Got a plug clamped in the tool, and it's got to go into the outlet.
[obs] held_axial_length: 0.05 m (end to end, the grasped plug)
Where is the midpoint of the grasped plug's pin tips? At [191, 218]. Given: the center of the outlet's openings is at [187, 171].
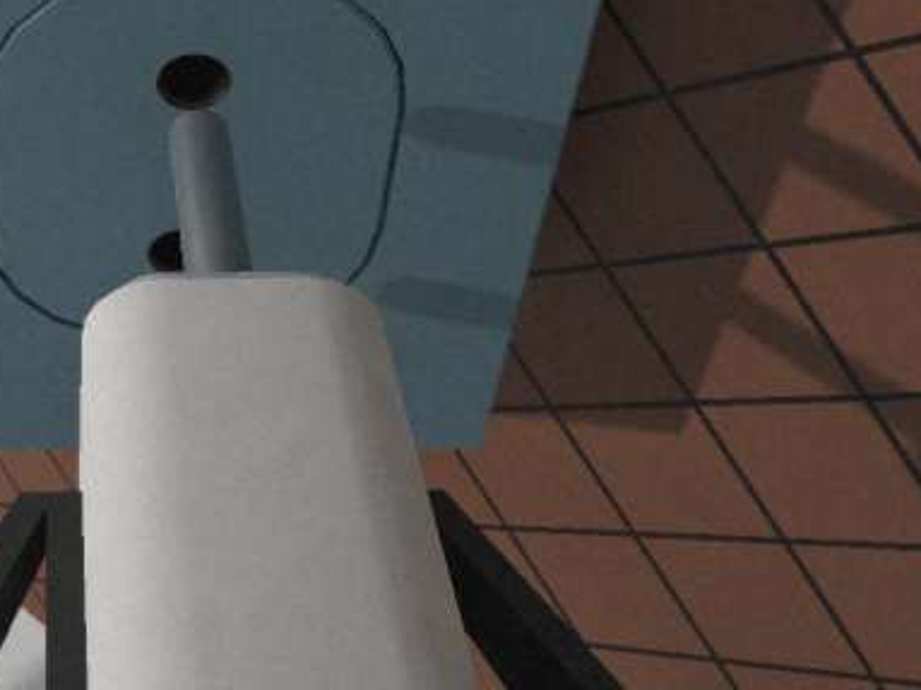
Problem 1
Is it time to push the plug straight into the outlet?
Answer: Yes. It's lined up and straight, so guide it straight in.
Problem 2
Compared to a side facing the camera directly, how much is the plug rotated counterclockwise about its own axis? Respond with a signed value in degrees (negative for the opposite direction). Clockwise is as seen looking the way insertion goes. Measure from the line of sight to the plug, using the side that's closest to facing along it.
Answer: -8
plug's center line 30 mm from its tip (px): [244, 644]
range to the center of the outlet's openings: 10.7 cm
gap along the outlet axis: 4.8 mm
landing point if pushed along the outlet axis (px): [185, 170]
